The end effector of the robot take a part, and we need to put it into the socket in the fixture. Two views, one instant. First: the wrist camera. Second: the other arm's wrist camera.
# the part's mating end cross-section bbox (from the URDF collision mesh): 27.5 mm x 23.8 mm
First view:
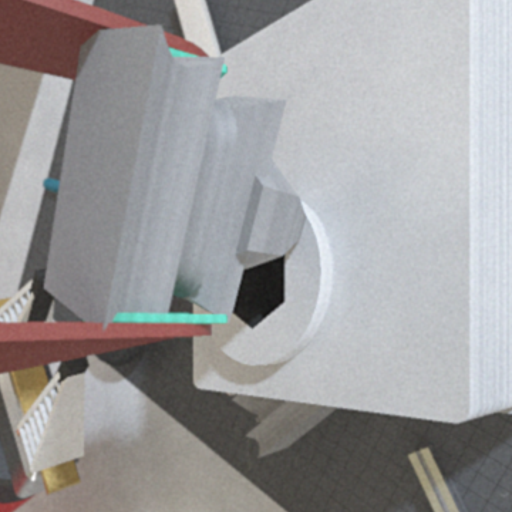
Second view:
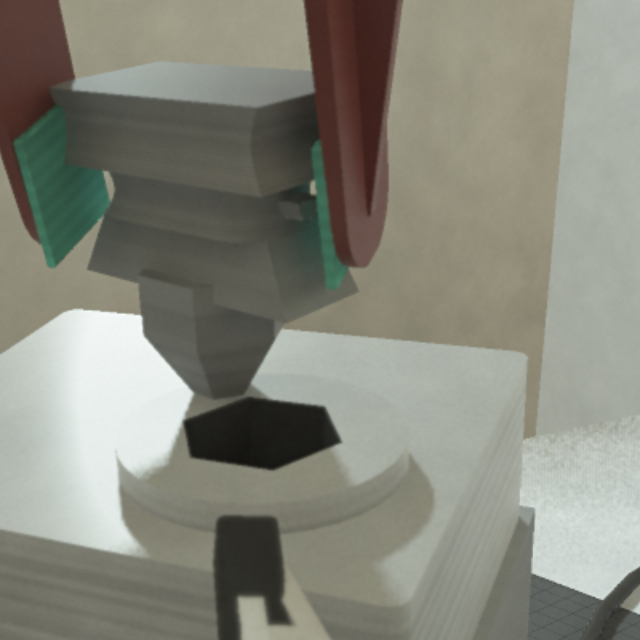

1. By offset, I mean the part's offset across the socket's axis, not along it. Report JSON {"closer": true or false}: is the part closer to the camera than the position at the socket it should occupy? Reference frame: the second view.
{"closer": false}
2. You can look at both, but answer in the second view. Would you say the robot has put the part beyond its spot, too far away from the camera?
Yes
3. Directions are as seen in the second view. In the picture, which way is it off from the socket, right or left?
left
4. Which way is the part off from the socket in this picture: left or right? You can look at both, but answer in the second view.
left
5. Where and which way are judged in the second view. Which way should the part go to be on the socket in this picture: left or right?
right
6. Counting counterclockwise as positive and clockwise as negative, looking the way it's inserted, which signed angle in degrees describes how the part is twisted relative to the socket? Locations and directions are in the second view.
-21°
